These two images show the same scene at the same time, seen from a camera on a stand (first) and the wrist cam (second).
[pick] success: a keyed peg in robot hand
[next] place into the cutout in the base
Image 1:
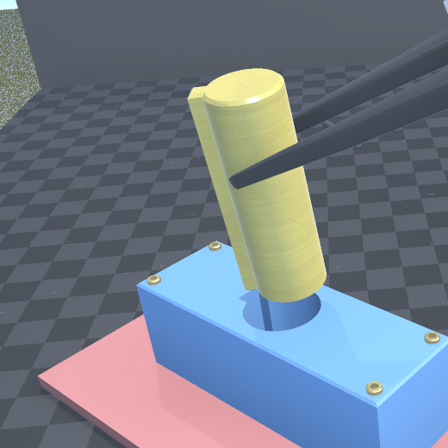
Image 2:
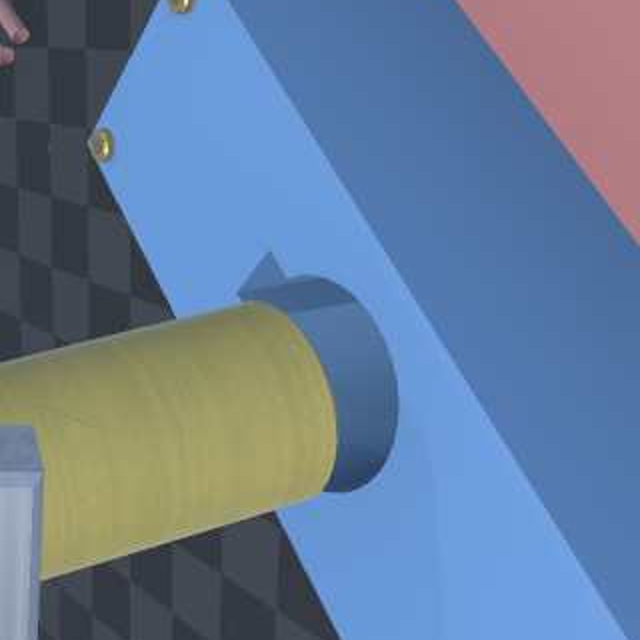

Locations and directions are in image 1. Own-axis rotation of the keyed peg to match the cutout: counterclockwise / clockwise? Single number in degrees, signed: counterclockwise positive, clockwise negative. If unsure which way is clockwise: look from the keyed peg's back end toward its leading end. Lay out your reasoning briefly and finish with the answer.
Across its leading end, its midline runs from (255, 285) to (329, 277)
Matched to the cutout, that would run from (266, 270) to (320, 293)
So it's rolled about 39° counterclockwise
Answer: -39
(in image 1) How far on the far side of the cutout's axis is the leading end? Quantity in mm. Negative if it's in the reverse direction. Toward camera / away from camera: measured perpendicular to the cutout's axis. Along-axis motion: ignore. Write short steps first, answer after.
Image 1: leading end at (292, 281), cutout at (282, 307)
Image 2: leading end at (278, 399), cutout at (316, 384)
Let g be the gap along the axis, d the offset away from image 1's camera, and s the offset to the right in image 1
s ≈ 5.5 mm
In image 1 it looks 9.4 mm out along the axis: 0.83 g + 0.56 d - 0.01 s = 9.4
In image 2 it looks 0.9 mm across the axis (down is positive): -0.96 d + 0.29 s = 0.9
Solving: g = 10.9 mm, d = 0.7 mm
Answer: +0.7
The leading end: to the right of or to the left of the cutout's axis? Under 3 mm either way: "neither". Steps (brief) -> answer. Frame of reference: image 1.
Leading end at (292, 281), cutout at (282, 307)
Gap along the axis ≈ 10.9 mm
Pushed straight in, it lands at (295, 304)
Its miss has a component of 13.9 px right
Scale that way ≈ 2.54 px/mm
Offset = 13.9 / 2.54 = 5.5 mm
Answer: Right
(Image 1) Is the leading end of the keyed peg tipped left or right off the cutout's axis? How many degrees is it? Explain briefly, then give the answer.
Leading end at (292, 281)
50 mm back along its center line: (264, 172)
If it were straight, that would be at (276, 165)
The difference has a component of 12.5 px left
At about 2.83 px/mm, that's 12.5 / 2.83 = 4.4 mm
Its back end leans asin(4.4 / 50) = 5° that way, so its leading end points right
Answer: Right, 5°
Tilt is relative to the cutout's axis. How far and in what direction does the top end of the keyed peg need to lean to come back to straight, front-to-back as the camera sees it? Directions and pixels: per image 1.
5° away from the camera
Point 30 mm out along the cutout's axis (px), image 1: (272, 242)
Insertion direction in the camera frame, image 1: [0.05, 0.87, 0.49]
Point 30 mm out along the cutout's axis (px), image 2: (133, 422)
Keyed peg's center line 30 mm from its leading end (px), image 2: (74, 455)
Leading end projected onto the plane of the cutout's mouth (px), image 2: (343, 385)
